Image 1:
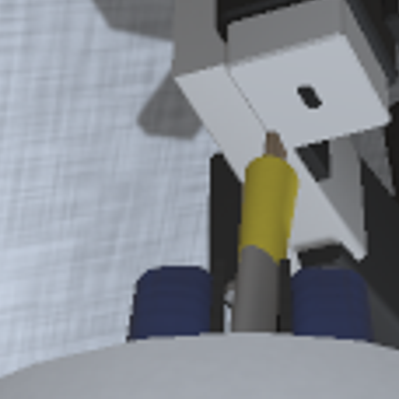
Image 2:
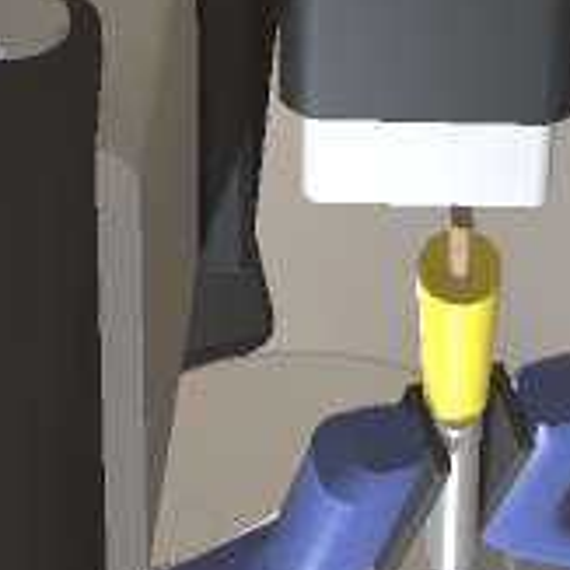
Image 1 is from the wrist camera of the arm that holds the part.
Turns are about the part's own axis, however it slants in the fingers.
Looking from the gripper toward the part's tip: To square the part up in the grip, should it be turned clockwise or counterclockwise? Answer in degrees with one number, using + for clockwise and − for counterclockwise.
22.0
